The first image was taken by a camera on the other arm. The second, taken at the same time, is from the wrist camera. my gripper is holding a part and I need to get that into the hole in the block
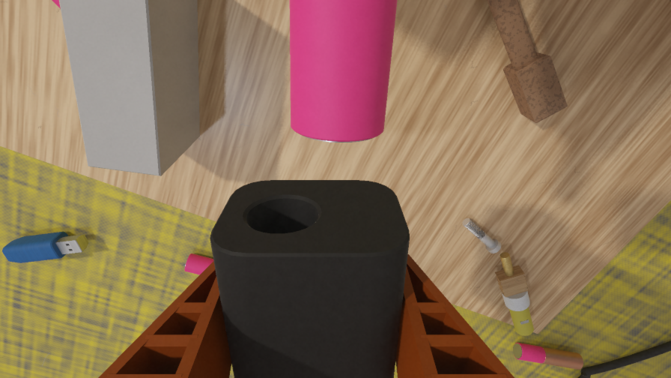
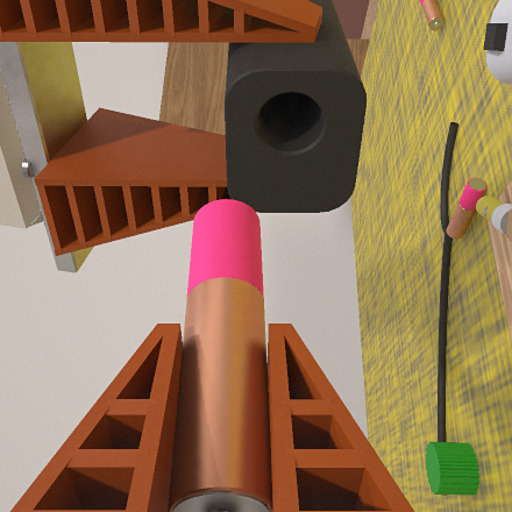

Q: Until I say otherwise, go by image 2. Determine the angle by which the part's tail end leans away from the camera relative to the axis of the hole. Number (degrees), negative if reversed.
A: +2
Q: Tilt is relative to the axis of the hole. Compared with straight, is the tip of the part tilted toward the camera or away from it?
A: The tip is tilted 2° toward the camera.
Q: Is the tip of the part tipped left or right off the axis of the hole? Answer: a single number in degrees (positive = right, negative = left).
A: -1
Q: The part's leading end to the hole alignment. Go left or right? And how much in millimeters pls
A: right, 10.9 mm
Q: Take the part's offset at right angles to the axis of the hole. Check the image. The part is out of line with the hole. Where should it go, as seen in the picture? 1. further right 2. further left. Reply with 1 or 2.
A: 1
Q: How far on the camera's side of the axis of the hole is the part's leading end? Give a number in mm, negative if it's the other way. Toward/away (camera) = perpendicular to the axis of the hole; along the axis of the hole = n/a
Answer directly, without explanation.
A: -8.1
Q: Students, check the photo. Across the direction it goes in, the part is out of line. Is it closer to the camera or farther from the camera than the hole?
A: Farther
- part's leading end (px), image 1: [337, 129]
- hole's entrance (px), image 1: [282, 212]
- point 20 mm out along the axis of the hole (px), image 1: [273, 83]
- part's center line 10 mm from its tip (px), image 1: [341, 33]
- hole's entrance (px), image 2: [290, 124]
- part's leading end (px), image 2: [226, 223]
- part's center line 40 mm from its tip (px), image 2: [221, 475]
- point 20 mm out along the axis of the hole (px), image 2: [298, 191]
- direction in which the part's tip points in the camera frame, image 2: [-0.01, -0.65, 0.76]
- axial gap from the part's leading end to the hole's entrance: 16.8 mm
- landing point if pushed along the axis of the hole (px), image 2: [229, 165]
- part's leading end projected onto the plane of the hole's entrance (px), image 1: [336, 251]
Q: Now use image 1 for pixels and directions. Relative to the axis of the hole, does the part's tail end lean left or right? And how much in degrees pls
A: right, 2°
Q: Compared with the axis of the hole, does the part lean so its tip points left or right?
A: left
